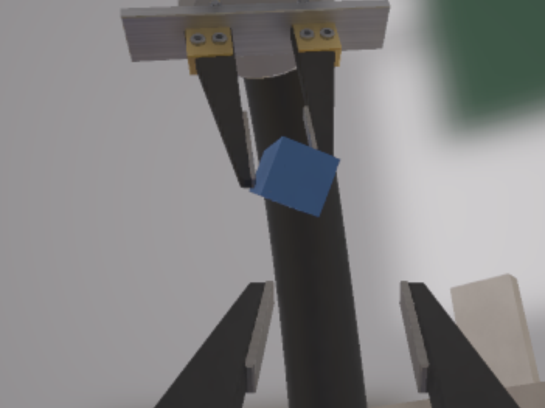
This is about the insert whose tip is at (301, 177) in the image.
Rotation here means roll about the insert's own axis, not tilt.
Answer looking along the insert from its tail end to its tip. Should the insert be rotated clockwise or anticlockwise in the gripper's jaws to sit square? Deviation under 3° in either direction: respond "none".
clockwise
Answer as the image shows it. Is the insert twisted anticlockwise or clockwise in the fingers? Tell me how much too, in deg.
26.3° clockwise
